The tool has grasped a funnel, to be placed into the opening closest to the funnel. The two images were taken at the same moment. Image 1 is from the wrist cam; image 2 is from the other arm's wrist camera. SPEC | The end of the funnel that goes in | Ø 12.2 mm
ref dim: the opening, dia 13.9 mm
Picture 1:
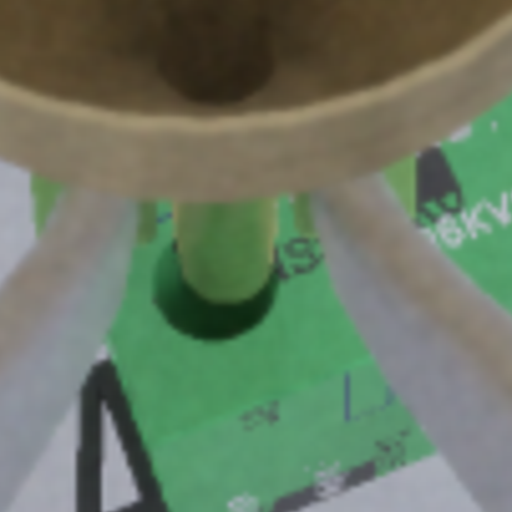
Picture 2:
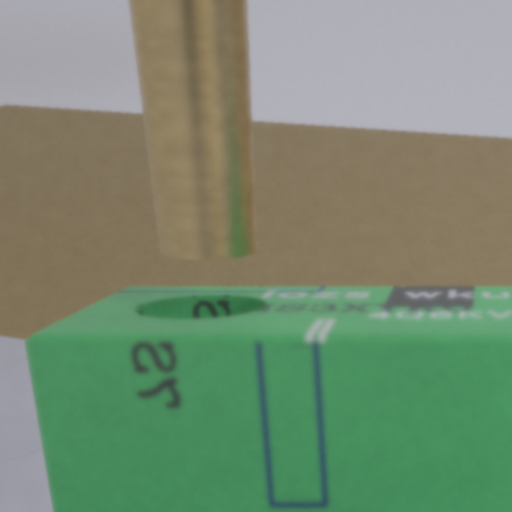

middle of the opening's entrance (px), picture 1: (215, 281)
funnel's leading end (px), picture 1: (226, 258)
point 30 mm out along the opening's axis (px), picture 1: (196, 161)
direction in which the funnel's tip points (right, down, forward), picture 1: [0.00, 0.50, 0.87]
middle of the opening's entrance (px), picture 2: (201, 306)
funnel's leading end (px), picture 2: (209, 251)
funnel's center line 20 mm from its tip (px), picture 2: (192, 43)
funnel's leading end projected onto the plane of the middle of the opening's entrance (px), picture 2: (214, 307)
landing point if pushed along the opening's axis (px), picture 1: (229, 279)
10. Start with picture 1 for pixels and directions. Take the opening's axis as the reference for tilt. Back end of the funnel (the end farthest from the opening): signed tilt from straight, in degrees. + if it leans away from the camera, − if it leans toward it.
-2°
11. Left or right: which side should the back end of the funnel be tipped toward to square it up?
Left
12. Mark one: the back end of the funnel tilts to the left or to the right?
right
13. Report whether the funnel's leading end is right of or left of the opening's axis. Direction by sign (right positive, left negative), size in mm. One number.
2
